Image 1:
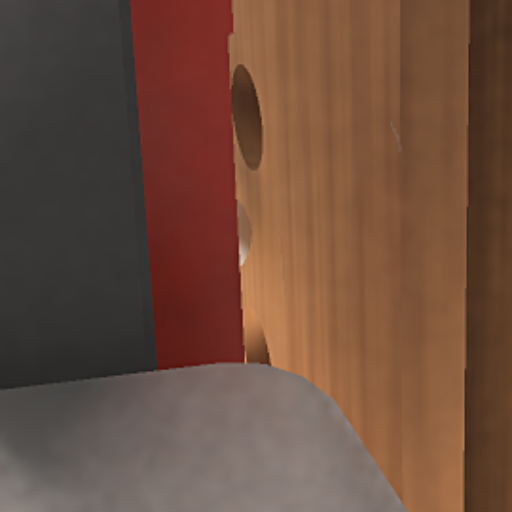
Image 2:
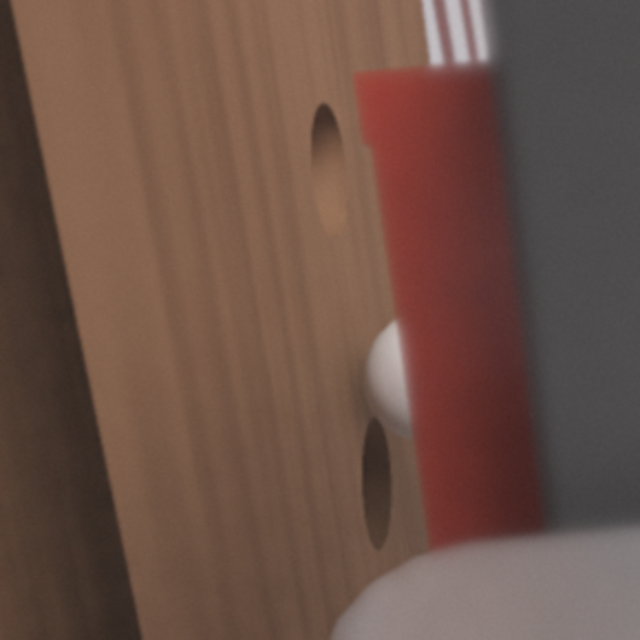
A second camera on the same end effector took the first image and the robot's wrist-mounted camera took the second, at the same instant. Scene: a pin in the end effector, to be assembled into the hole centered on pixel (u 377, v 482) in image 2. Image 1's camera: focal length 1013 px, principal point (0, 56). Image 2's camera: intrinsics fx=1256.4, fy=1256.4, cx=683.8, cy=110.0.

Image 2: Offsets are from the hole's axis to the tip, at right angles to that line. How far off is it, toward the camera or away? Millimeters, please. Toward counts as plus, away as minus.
+8.4 mm
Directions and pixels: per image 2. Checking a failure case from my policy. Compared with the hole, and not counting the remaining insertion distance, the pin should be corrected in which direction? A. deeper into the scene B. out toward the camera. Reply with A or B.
A
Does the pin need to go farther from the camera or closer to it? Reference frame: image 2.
Farther from the camera, by 8.4 mm.
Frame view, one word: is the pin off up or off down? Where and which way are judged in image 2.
up
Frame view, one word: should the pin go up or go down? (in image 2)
down
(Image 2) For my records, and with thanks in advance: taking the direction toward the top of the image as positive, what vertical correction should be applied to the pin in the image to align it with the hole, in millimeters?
-9.1 mm
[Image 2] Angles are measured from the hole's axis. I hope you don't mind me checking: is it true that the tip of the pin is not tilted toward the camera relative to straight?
No
